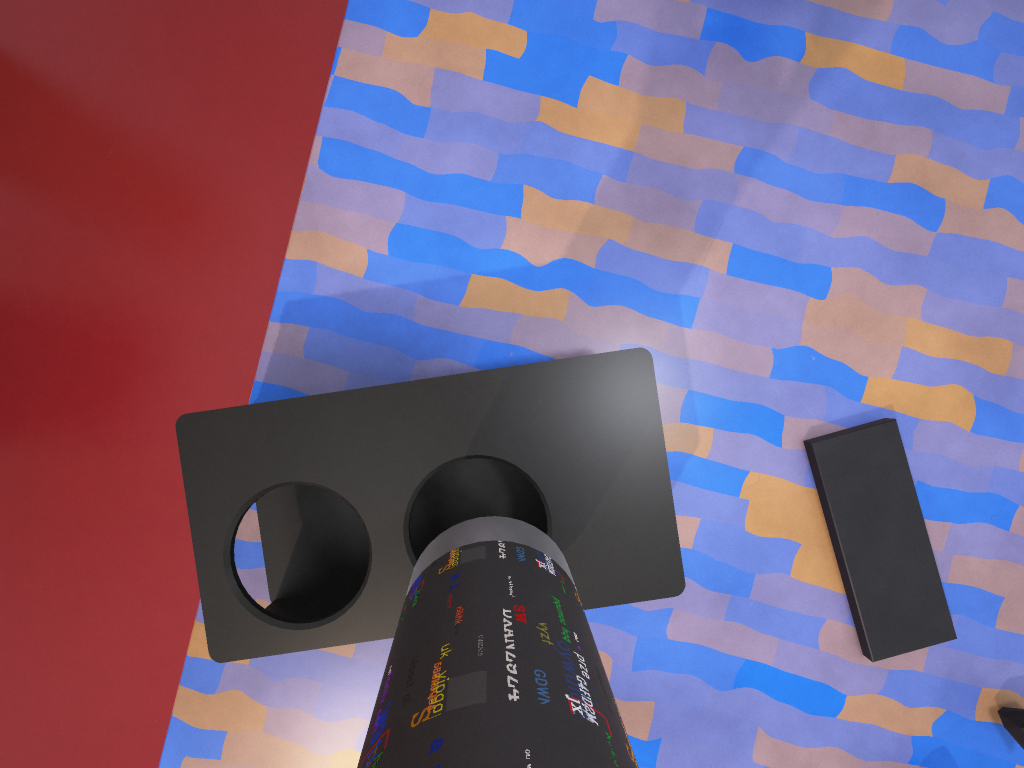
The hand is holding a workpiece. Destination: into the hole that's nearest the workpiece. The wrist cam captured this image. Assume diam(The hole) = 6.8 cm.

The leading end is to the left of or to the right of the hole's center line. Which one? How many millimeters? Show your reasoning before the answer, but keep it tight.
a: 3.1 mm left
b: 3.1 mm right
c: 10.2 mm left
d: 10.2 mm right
Leading end at (491, 589), hole at (477, 529)
Gap along the axis ≈ 29.6 mm
Pushed straight in, it lands at (494, 558)
Its miss has a component of 21.2 px right
Scale that way ≈ 2.07 px/mm
Offset = 21.2 / 2.07 = 10.2 mm
Answer: d
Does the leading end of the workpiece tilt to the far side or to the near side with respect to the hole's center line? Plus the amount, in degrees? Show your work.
Leading end at (491, 589)
50 mm back along its center line: (494, 700)
If it were straight, that would be at (482, 676)
The difference has a component of 23.2 px to the far side
At about 3.45 px/mm, that's 23.2 / 3.45 = 6.7 mm
Its back end leans asin(6.7 / 50) = 8° that way, so its leading end points to the near side
Answer: near side, 8°
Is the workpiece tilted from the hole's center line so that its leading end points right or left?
left
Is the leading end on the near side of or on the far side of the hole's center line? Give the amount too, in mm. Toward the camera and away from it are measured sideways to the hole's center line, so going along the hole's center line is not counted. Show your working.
Leading end at (491, 589), hole at (477, 529)
Gap along the axis ≈ 29.6 mm
Pushed straight in, it lands at (494, 558)
Its miss has a component of 26.2 px to the far side
Scale that way ≈ 2.07 px/mm
Offset = 26.2 / 2.07 = 12.7 mm
Answer: far side, 12.7 mm
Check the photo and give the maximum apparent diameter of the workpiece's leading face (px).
151 px
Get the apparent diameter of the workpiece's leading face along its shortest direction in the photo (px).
136 px
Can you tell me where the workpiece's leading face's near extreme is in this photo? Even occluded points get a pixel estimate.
(504, 519)
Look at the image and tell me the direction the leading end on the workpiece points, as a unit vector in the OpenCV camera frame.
[-0.07, -0.15, 0.99]
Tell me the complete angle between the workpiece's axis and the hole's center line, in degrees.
9°
